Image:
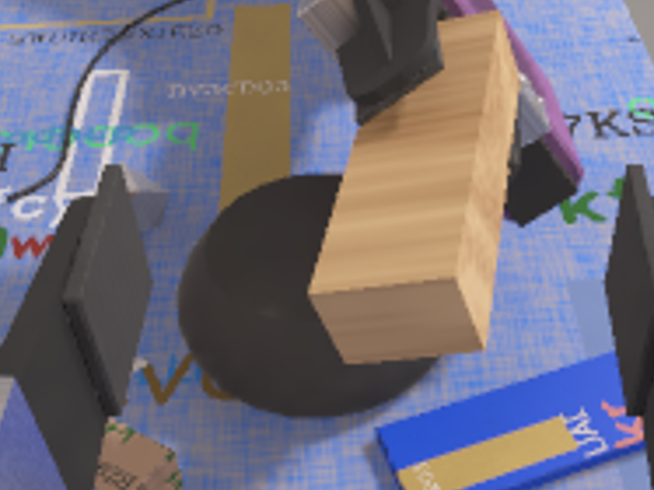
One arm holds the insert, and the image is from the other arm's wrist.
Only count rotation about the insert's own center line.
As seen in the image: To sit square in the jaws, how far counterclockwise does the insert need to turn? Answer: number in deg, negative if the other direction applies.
+19

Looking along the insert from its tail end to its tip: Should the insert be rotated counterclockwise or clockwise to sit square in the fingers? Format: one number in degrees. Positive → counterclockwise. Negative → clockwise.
-19

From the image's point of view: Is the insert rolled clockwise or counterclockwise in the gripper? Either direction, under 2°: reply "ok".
clockwise

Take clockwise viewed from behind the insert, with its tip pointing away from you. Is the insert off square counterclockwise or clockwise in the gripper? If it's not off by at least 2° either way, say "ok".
counterclockwise
